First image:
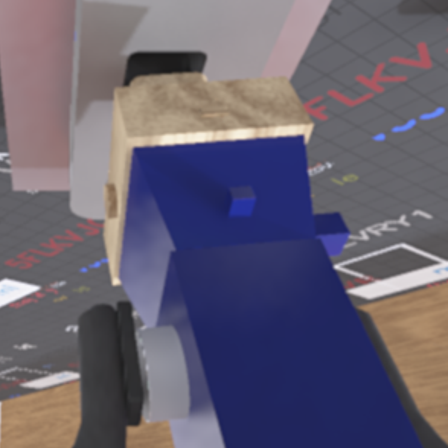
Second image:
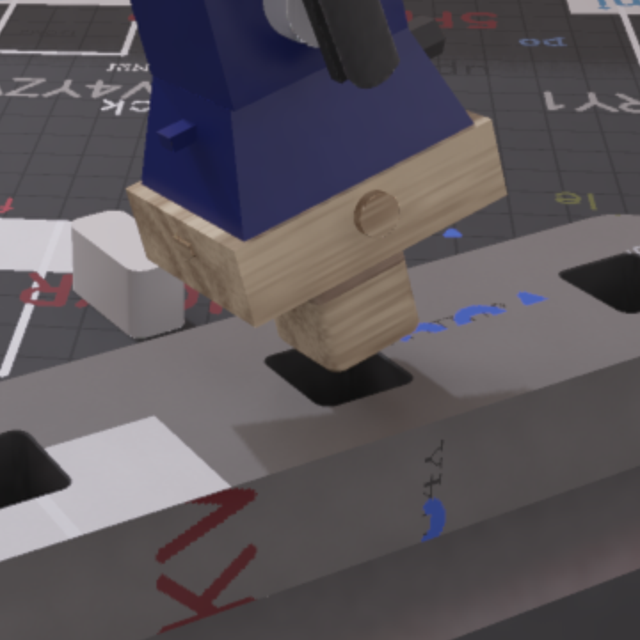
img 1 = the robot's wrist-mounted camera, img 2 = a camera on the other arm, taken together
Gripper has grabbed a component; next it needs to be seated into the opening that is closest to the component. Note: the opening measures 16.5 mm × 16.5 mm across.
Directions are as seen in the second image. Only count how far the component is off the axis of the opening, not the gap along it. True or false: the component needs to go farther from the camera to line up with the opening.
False
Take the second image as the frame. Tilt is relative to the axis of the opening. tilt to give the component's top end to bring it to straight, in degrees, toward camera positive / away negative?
-3.5°
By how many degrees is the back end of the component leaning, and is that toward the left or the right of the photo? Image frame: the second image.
13.7°, toward the left.
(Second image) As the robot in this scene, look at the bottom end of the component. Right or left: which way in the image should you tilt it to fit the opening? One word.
left
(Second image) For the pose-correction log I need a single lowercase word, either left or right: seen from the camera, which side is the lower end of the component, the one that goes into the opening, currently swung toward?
right
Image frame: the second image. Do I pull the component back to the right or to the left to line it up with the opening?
left
